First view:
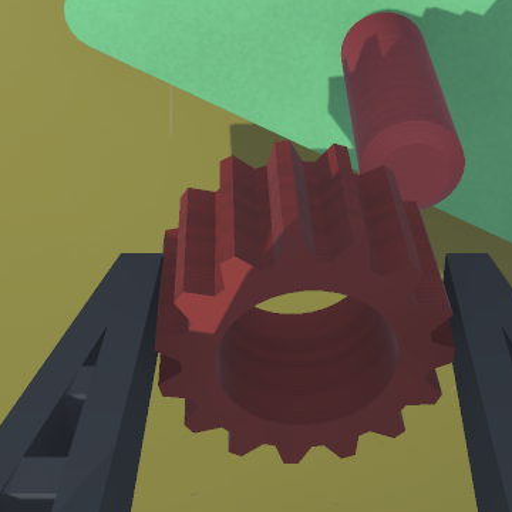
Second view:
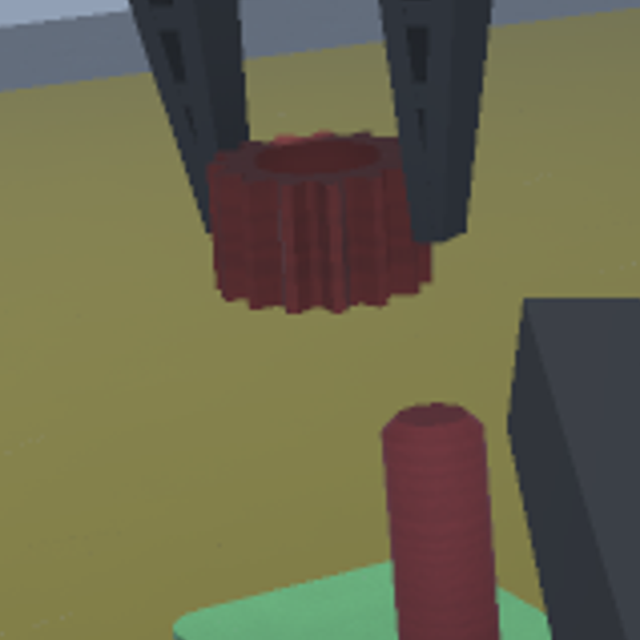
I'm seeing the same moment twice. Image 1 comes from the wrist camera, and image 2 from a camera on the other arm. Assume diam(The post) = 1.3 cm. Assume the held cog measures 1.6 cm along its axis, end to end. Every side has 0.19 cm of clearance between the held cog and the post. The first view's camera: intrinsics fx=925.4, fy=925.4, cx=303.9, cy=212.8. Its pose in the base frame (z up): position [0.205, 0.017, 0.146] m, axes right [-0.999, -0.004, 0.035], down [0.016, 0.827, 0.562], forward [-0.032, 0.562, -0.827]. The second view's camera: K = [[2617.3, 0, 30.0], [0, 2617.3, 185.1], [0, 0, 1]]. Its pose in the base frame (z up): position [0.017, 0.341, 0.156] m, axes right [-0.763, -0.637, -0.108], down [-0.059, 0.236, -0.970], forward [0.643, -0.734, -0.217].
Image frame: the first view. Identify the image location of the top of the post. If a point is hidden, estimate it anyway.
(414, 175)
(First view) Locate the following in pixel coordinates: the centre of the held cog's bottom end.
(295, 253)
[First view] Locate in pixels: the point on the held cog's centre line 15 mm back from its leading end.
(306, 351)
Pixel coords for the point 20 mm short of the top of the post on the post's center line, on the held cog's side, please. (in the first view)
(440, 278)
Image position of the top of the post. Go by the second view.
(431, 414)
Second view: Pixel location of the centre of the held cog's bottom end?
(324, 281)
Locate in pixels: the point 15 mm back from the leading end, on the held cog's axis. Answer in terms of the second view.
(317, 167)
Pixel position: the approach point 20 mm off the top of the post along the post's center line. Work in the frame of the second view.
(419, 260)
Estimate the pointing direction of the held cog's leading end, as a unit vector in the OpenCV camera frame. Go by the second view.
[0.08, 0.96, 0.25]
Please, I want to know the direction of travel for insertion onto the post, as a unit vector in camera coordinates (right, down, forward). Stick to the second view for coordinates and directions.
[0.11, 0.97, 0.22]
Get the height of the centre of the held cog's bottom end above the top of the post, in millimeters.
15.9 mm
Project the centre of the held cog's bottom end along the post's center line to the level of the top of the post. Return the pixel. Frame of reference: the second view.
(334, 400)
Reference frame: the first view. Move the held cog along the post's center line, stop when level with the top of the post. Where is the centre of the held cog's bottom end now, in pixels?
(291, 174)
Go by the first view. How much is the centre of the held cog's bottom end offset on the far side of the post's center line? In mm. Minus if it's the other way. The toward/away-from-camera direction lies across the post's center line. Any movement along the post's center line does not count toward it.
-2.8
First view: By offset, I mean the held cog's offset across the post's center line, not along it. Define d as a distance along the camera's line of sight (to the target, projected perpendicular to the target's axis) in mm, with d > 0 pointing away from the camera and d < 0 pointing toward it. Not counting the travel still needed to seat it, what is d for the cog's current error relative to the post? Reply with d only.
-2.8
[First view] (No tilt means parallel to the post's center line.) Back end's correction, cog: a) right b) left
b
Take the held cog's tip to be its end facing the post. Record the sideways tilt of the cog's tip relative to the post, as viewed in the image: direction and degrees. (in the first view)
Left, 2.2°
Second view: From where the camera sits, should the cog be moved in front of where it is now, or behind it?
in front
